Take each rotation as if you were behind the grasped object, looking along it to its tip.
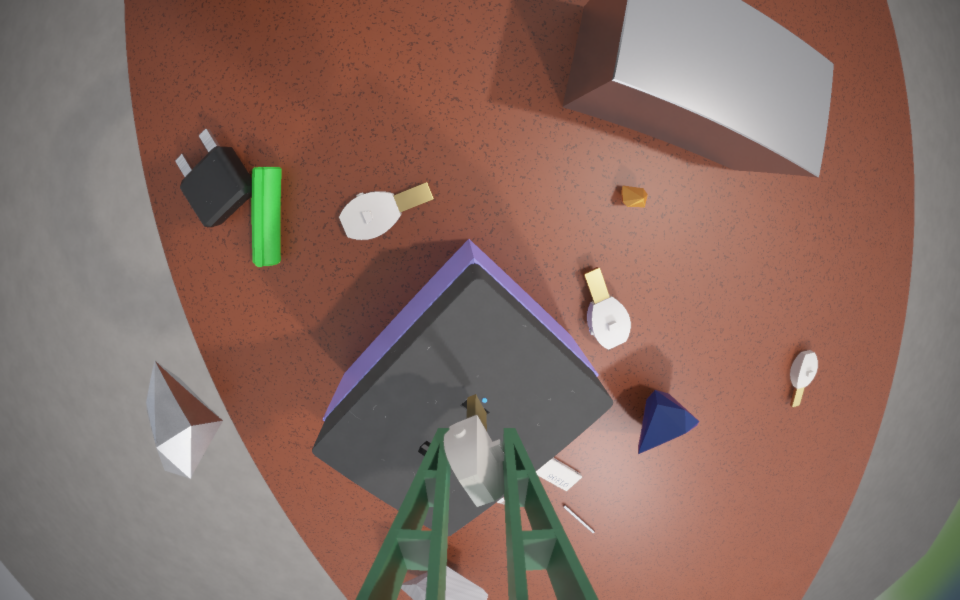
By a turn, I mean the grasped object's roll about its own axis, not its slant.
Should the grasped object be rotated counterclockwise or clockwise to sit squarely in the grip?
clockwise

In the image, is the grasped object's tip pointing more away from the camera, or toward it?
away
